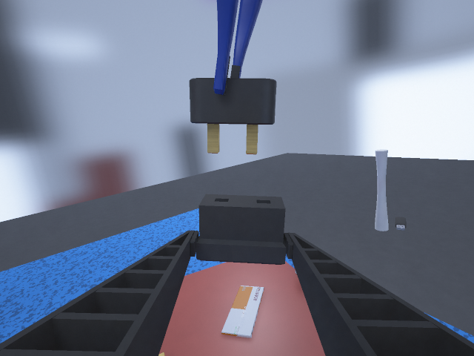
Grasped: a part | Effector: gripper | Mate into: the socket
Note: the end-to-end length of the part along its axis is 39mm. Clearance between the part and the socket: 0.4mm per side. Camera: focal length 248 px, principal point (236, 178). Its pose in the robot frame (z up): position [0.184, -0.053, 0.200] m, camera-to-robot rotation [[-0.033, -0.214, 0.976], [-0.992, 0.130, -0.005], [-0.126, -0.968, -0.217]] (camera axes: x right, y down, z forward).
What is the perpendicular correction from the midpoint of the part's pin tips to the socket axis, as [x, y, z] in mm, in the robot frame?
[-19.0, -5.2, -1.4]

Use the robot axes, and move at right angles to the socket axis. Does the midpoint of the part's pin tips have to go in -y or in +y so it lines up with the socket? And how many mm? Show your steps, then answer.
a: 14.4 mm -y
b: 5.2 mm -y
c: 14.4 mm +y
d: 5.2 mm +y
Move right ≈ 6.0 mm, along [-0.04, -0.99, -0.14]
Move away from the camera ≈ -18.8 mm, along [1.00, -0.04, 0.03]
y: 6.0 × -0.99 + -18.8 × -0.04 = -5.2 mm
Final answer: b

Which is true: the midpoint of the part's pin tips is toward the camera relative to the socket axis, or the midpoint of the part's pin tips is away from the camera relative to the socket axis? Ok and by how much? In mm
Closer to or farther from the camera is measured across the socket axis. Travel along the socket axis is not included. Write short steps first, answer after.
Leading end at (232, 153), socket at (242, 200)
Gap along the axis ≈ 22.1 mm
Pushed straight in, it lands at (231, 190)
Its miss has a component of 10.5 px away from the camera
Scale that way ≈ 0.56 px/mm
Offset = 10.5 / 0.56 = 18.7 mm
Final answer: 18.7 mm away

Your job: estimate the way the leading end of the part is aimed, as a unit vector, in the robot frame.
[0.04, 0.14, -0.99]

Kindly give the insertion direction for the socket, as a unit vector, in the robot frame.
[0.03, 0.14, -0.99]

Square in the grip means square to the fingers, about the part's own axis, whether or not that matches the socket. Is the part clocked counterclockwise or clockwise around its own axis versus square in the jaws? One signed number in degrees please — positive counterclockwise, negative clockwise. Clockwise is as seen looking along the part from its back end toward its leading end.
8

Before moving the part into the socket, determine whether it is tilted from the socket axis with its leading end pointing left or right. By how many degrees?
0°
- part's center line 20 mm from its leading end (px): (232, 117)
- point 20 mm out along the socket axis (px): (243, 163)
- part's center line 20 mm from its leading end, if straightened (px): (232, 117)
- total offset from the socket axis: 19.7 mm
